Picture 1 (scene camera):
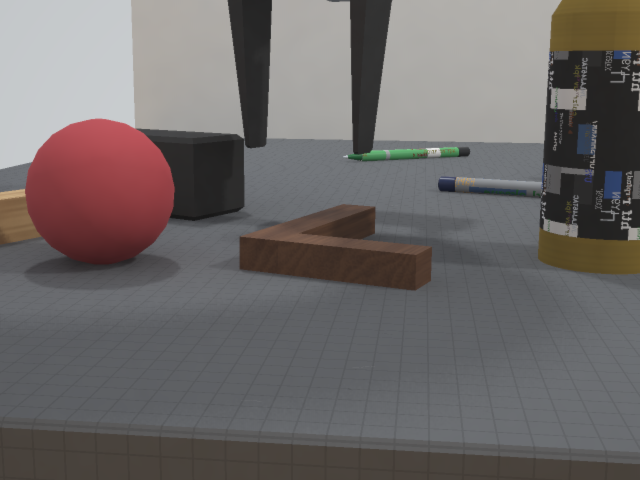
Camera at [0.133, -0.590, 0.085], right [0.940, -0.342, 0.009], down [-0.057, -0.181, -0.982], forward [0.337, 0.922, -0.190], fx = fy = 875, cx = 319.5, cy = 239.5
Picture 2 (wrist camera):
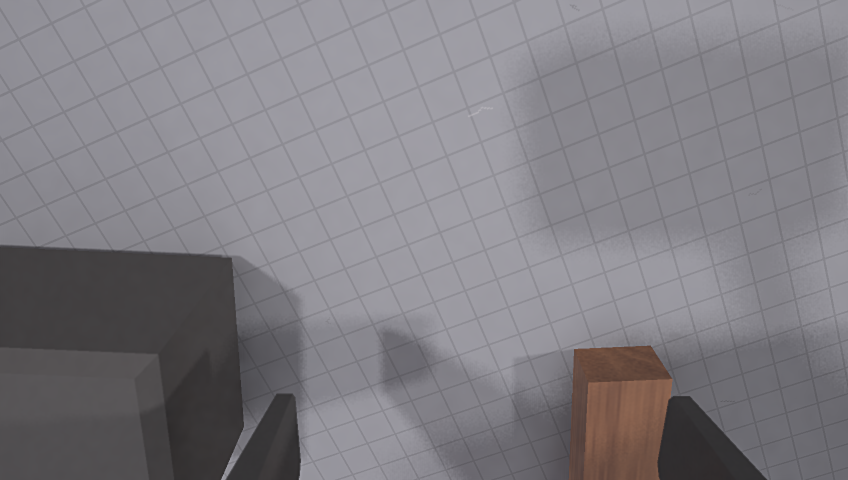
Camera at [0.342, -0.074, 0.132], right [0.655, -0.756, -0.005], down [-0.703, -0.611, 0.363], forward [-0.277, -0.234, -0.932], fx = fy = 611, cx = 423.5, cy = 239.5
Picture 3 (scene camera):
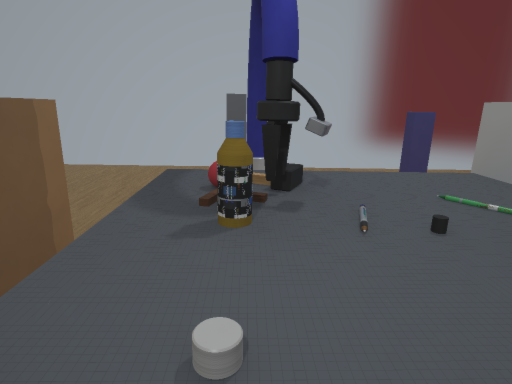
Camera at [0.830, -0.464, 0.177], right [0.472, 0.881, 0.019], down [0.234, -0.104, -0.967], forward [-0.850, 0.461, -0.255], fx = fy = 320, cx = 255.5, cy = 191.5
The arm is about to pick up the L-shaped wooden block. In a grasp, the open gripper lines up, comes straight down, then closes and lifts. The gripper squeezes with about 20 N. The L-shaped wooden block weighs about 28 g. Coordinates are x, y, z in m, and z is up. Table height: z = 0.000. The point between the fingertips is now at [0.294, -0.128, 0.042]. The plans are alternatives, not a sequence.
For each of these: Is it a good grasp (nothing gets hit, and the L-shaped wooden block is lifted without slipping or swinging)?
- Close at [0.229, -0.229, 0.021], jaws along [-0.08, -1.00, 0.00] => No.
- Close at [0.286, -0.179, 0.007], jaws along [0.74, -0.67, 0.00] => Yes.
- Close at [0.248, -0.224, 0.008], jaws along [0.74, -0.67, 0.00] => No.
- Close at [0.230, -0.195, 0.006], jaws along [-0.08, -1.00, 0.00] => No.
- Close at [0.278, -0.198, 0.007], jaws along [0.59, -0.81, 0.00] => Yes.
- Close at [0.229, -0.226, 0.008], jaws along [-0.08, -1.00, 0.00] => No.
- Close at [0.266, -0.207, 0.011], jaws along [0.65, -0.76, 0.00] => Yes.
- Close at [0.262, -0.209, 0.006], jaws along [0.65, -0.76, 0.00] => Yes.
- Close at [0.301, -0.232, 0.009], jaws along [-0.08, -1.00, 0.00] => No.
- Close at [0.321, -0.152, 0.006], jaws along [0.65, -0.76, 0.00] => No.
